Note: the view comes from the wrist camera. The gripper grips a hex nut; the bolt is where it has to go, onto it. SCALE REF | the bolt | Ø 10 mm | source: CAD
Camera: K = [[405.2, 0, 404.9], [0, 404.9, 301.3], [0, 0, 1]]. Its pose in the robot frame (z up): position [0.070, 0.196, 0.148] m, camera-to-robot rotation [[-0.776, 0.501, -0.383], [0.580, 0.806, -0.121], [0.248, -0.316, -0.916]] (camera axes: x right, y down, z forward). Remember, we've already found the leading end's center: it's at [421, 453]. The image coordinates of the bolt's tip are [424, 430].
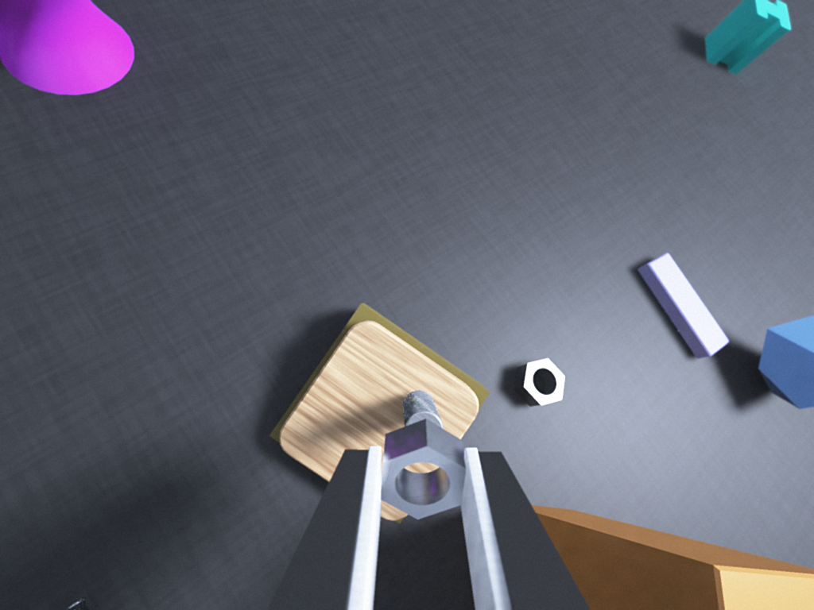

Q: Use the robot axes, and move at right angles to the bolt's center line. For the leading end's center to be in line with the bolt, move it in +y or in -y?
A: +y

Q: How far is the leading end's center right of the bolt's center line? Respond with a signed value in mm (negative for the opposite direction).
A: -1.7

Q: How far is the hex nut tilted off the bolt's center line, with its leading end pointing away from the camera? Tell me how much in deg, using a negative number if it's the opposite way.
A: -20

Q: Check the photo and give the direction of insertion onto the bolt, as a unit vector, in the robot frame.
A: [-0.37, -0.14, -0.92]

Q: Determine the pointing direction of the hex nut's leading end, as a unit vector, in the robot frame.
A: [-0.55, -0.39, -0.74]

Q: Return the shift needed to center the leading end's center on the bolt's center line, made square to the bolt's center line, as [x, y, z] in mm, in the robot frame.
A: [-1.3, 1.1, 0.3]

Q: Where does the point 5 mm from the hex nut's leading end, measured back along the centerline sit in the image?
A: [421, 470]

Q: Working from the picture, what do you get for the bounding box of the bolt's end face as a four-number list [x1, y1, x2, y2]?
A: [405, 411, 443, 449]

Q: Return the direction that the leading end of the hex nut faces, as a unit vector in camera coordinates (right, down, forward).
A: [0.01, -0.36, 0.93]

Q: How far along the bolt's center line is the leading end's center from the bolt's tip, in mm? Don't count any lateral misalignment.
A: 15.1 mm

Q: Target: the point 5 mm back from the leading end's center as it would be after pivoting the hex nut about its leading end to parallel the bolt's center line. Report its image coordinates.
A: [422, 462]
